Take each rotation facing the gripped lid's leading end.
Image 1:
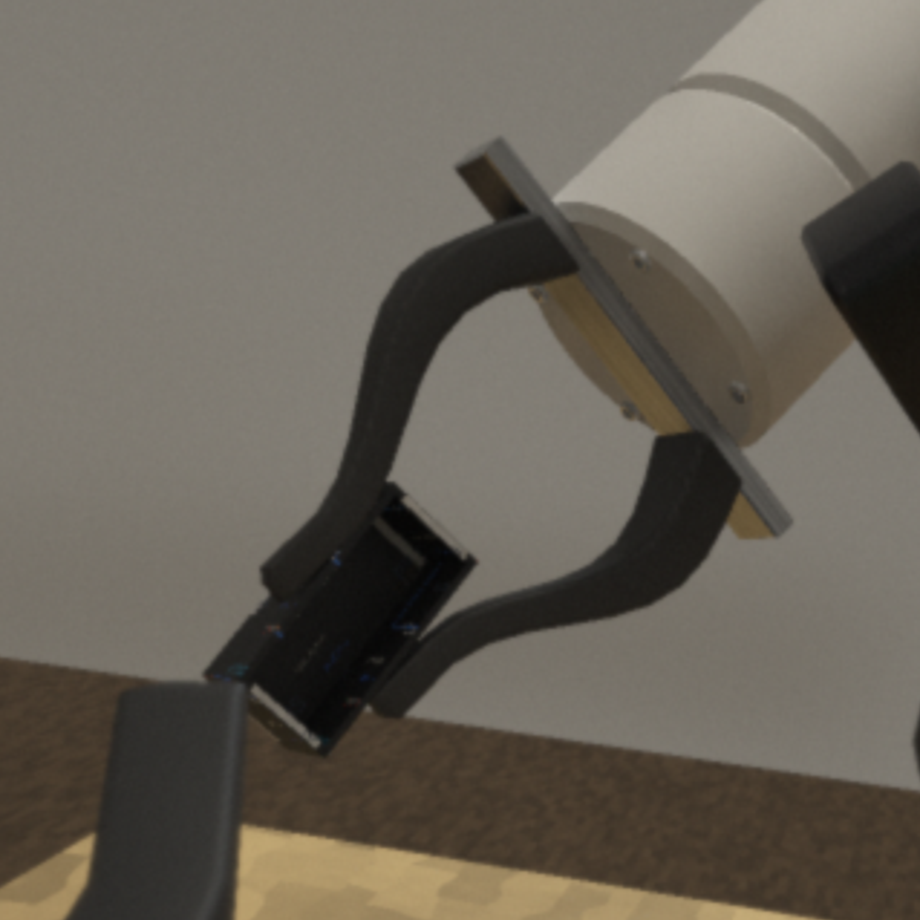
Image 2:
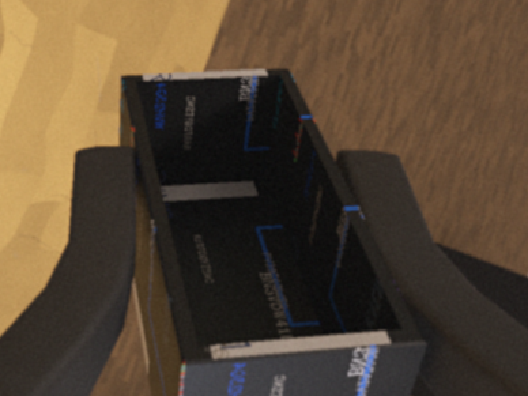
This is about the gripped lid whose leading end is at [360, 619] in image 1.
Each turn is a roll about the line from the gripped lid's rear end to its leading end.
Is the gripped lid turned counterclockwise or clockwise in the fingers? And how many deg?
7° counterclockwise
